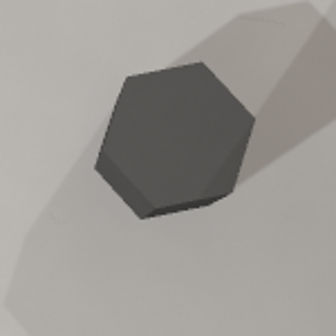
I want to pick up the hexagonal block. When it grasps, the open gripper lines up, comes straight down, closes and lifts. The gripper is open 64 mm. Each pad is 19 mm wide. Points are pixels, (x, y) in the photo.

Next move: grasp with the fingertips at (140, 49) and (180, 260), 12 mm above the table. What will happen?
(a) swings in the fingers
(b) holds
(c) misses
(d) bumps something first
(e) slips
b
